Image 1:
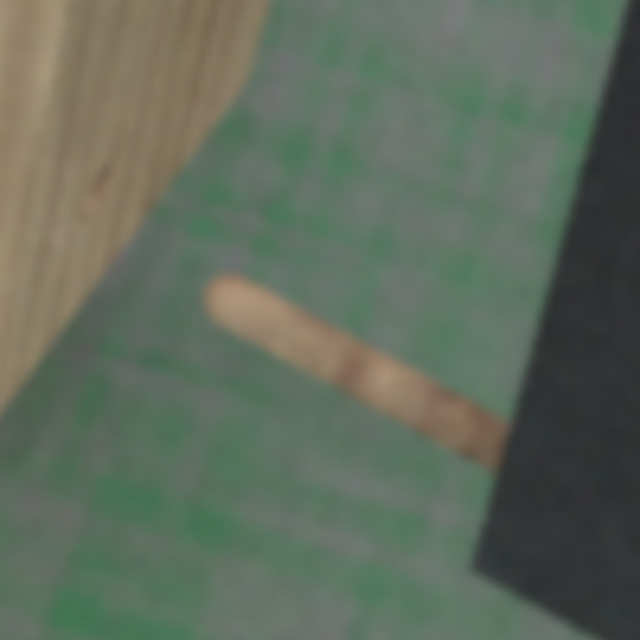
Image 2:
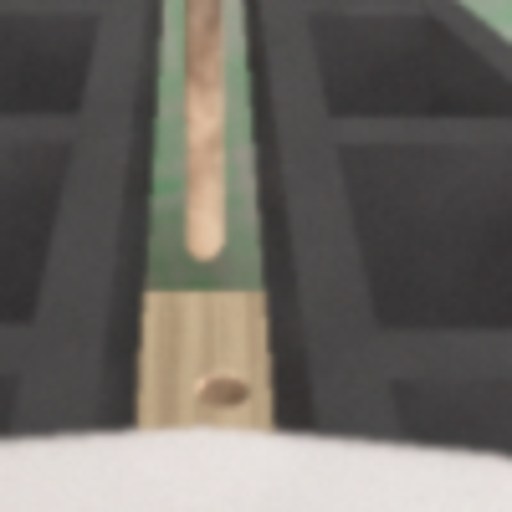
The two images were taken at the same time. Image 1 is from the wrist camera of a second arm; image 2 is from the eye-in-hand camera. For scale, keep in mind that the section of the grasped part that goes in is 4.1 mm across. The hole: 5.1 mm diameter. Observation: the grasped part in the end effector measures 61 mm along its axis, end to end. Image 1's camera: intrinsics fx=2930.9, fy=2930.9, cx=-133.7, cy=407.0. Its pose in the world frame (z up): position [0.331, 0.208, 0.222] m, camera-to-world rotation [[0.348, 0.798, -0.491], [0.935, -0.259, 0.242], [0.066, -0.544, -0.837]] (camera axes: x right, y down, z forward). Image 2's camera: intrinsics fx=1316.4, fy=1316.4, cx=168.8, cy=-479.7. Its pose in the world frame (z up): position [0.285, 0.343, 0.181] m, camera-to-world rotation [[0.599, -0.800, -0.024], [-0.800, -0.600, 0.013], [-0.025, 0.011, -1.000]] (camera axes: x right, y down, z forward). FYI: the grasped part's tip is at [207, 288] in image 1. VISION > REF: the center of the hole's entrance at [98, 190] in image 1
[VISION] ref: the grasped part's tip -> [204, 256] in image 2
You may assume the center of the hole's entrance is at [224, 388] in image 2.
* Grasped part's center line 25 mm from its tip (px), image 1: [486, 439]
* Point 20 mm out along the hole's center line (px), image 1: [323, 311]
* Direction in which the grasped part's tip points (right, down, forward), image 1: [-0.84, -0.48, 0.25]
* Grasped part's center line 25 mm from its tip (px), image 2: [203, 36]
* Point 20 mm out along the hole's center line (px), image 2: [223, 203]
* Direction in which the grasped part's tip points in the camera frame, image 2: [0.00, 1.00, 0.01]
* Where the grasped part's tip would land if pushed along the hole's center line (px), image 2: [204, 344]
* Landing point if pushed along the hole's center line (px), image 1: [99, 229]
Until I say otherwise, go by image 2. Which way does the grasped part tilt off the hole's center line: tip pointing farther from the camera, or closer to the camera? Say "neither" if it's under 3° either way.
neither
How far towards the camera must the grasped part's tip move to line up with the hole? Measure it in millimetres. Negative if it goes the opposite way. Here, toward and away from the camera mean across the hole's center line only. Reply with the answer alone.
7
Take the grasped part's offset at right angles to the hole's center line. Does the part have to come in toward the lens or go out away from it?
in
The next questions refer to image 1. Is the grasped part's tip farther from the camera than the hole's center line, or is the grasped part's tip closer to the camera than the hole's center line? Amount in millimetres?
Farther, 7 mm
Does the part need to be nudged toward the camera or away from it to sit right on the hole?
Toward it
